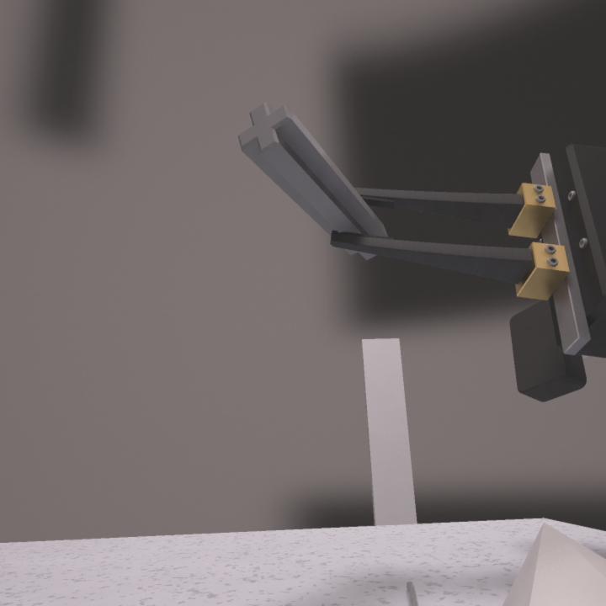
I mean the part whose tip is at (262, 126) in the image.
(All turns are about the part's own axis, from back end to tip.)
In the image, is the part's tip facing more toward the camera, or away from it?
toward
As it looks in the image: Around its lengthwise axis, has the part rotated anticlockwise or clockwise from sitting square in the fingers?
anticlockwise
